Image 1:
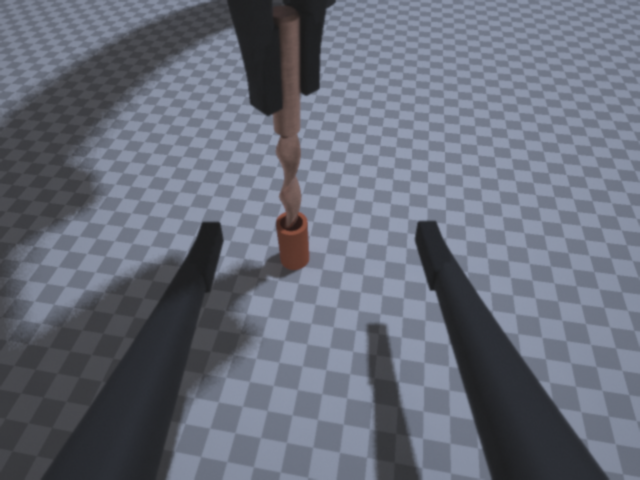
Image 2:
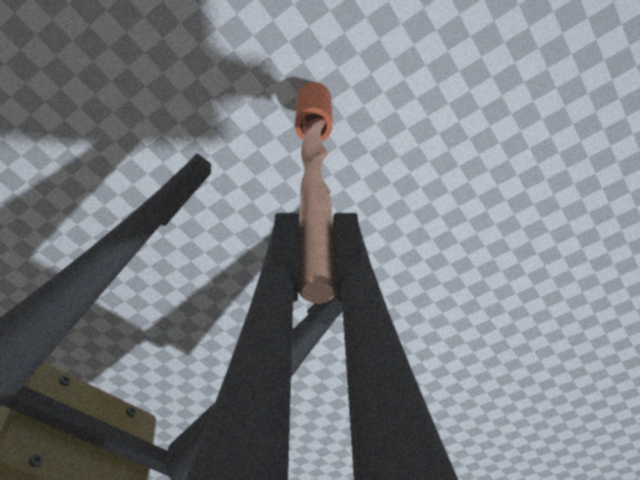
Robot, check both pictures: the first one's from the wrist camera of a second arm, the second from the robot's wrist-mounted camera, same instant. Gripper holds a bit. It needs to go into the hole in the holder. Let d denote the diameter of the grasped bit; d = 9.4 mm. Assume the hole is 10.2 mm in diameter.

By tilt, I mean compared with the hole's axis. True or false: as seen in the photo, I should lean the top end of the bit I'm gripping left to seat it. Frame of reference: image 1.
True
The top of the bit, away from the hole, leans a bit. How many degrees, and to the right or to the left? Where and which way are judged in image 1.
2° to the right
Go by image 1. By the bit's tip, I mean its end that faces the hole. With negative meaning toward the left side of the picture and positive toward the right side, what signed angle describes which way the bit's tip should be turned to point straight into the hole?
+2°
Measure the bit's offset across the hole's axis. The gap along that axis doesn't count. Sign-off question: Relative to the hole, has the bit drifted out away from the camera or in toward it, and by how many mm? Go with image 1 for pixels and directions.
Out away from the camera, 1 mm
